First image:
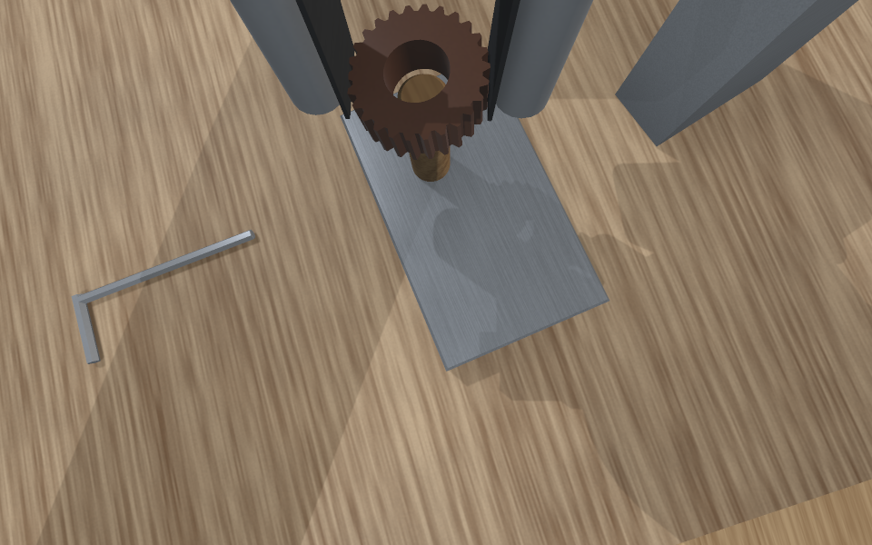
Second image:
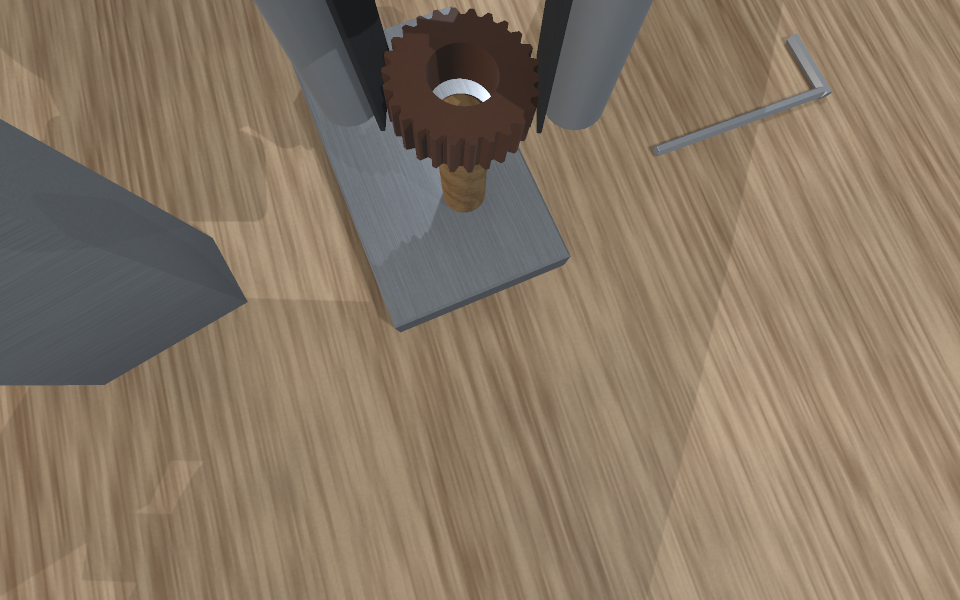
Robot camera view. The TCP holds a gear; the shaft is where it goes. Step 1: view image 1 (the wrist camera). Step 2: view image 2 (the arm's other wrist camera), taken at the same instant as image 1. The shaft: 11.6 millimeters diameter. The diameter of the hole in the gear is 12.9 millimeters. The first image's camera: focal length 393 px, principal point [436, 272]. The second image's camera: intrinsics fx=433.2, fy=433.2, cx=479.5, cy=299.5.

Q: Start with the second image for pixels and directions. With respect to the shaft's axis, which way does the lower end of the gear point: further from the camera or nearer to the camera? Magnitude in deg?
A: Nearer, 1.9 degrees
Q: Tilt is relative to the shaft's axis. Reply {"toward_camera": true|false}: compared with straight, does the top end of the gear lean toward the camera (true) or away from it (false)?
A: {"toward_camera": false}
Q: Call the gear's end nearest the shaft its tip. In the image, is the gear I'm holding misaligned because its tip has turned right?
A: No
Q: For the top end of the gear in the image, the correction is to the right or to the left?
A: left
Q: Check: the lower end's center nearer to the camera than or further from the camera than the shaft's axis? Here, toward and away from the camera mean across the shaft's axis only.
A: Further
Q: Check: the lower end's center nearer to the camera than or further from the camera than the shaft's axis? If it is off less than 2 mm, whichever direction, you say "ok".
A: ok
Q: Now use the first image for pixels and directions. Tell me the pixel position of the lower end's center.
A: [422, 97]
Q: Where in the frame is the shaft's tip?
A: [423, 95]
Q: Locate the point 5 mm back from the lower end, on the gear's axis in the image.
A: [419, 83]
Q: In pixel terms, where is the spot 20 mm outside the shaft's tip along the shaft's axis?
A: [414, 22]
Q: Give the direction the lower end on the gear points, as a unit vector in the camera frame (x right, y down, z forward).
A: [0.10, 0.12, 0.99]
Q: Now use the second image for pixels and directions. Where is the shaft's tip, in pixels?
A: [460, 116]
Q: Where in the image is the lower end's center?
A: [461, 107]
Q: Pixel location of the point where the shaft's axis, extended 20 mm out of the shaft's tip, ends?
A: [457, 35]
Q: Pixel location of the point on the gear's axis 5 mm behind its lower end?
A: [462, 89]
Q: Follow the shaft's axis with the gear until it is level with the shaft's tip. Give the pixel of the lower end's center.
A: [461, 110]
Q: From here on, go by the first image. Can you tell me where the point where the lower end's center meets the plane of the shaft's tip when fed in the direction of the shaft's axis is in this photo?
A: [422, 100]
